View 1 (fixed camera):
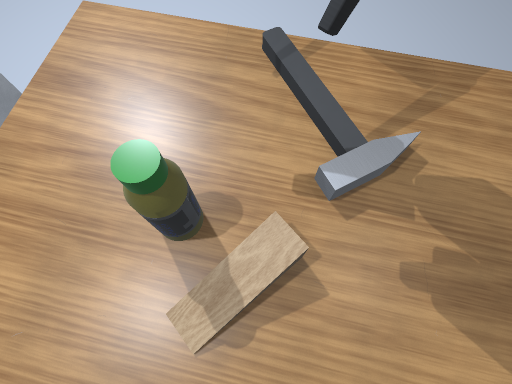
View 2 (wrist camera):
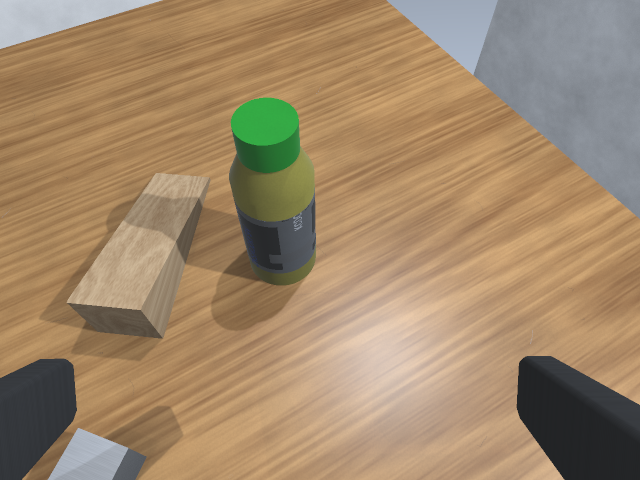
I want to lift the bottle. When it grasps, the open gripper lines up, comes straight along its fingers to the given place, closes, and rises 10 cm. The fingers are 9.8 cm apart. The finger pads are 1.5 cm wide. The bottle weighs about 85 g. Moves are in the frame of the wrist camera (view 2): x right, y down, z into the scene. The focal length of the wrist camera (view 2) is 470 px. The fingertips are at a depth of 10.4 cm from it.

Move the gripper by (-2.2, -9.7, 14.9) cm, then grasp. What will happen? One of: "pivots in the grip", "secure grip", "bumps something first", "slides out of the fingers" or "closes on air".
secure grip

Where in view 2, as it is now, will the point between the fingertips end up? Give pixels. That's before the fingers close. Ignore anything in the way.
(269, 121)

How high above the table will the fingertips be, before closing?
6.7 cm

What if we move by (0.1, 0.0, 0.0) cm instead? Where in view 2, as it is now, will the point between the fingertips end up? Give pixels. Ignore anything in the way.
(303, 386)

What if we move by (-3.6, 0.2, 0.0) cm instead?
(135, 397)

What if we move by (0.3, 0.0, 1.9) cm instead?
(310, 363)

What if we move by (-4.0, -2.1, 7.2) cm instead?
(198, 269)
